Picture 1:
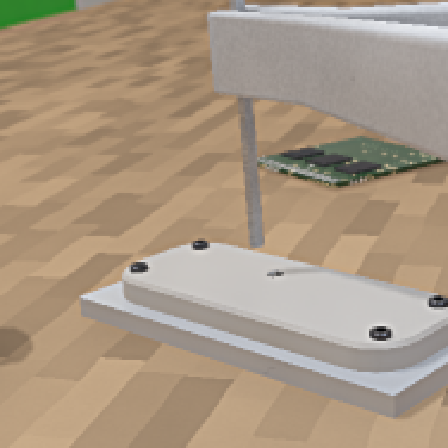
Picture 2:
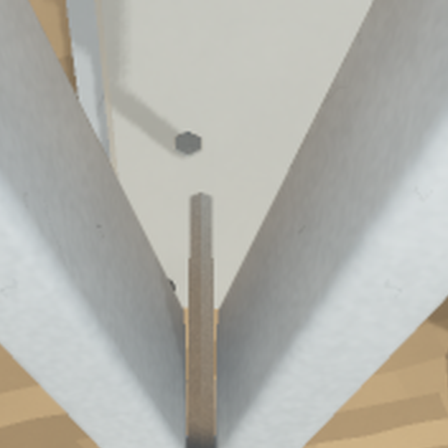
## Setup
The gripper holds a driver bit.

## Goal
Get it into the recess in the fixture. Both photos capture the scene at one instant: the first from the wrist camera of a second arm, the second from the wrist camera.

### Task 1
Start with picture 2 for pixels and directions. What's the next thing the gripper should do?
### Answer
Swing the driver bit's tail end 2.1° left, pivoting on its tip. Shift the driver bit 1.9 mm left and 2.8 mm closer to the camera. Then push it straight in.
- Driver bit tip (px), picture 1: (257, 245)
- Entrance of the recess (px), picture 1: (274, 273)
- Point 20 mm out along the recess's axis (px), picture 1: (270, 181)
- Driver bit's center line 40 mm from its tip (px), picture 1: (241, 53)
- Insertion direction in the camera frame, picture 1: [0.04, 0.95, 0.31]
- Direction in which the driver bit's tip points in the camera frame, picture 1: [0.07, 0.94, 0.33]
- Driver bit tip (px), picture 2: (201, 200)
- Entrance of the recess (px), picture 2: (188, 144)
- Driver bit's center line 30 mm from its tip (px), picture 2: (201, 409)
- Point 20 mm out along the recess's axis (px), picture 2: (180, 273)
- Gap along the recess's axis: 6.1 mm
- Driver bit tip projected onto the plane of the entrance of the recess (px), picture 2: (202, 163)
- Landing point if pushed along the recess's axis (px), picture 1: (258, 273)
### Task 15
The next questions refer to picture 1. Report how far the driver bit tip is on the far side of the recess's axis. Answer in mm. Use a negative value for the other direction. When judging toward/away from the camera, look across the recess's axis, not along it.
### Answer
+0.7
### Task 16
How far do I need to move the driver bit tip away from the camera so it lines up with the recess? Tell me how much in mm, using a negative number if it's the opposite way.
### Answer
-0.7
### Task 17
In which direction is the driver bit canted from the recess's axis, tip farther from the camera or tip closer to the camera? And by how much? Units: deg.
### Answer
Farther, 1.6°
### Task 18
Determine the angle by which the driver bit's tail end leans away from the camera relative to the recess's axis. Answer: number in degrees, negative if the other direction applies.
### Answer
-1.6
